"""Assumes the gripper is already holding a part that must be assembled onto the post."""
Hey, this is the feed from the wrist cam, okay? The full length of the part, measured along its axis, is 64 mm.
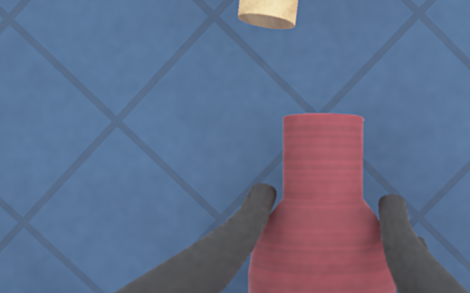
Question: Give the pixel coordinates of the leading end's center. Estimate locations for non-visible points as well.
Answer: (323, 117)
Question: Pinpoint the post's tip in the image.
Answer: (266, 21)
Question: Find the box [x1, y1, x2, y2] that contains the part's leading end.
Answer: [283, 113, 363, 120]
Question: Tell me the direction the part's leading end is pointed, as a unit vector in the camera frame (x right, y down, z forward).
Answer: [0.01, -1.00, -0.08]
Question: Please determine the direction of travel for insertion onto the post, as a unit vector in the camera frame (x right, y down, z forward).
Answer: [0.13, -0.99, -0.10]
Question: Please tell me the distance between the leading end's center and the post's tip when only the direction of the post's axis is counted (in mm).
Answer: 21.6
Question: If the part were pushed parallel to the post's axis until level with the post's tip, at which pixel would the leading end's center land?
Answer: (334, 31)
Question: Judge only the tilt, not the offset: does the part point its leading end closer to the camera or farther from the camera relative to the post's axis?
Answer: Farther
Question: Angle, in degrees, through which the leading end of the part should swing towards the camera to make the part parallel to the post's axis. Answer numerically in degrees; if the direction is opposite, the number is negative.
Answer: 2
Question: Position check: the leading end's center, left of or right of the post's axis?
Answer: Right
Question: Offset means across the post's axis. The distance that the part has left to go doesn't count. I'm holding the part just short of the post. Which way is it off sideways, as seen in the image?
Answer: Right.
